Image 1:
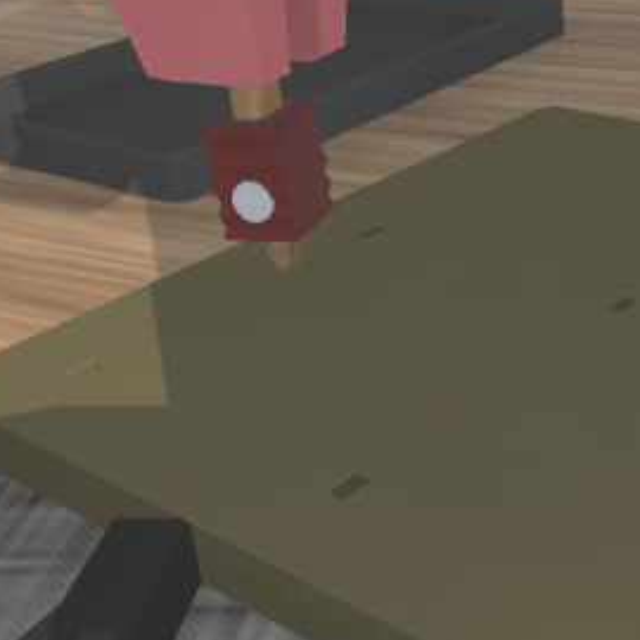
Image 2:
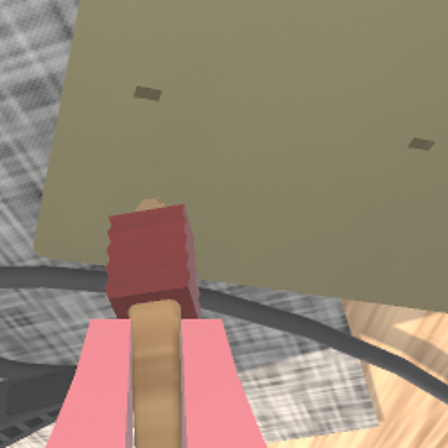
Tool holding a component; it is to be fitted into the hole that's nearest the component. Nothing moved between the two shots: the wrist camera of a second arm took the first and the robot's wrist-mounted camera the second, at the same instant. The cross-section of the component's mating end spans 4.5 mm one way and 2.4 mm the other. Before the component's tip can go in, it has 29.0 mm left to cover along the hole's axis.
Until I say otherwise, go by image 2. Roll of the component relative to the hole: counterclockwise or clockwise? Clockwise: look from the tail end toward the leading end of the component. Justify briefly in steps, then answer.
Across its leading end, its midline runs from [143, 203] to [159, 200]
Matched to the hole, that would run from [143, 200] to [159, 203]
So it's rolled about 26° counterclockwise
=> Counterclockwise
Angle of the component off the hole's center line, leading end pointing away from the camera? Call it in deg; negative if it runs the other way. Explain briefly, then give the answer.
If it were straight, the component would be seen about 50° from end-on
It's seen about 49° from end-on
Its tail end leans 50 - 49 = 1° towards the camera, so its leading end points away from the camera
=> 1
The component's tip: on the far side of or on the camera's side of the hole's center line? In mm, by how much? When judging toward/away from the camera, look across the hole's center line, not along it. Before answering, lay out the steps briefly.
Image 2: leading end at [151, 201], hole at [147, 94]
Image 1: leading end at [289, 265], hole at [349, 484]
Let g be the gap along the axis, d the offset away from image 2's camera, and s the offset to the right in image 2
s ≈ 0.8 mm
In image 2 it looks 16.1 mm out along the axis: 0.64 g + 0.77 d = 16.1
In image 1 it looks 25.7 mm out along the axis: 0.84 g - 0.34 d + 0.43 s = 25.7
Solving: g = 28.9 mm, d = -3.1 mm
=> 3.1 mm to the camera's side
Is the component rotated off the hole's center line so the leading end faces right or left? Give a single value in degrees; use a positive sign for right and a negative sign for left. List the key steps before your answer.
Leading end at [151, 201]
30 mm back along its center line: [157, 415]
If it were straight, that would be at [151, 417]
The difference has a component of 6.1 px right
At about 9.18 px/mm, that's 6.1 / 9.18 = 0.7 mm
Its tail end leans asin(0.7 / 30) = 1° that way, so its leading end points left
=> -1
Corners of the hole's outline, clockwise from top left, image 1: [327, 491], [356, 471], [372, 478], [343, 498]
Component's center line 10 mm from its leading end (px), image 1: [272, 180]
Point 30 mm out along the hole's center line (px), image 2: [146, 220]
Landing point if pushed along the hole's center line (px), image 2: [151, 81]
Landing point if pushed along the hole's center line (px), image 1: [332, 476]
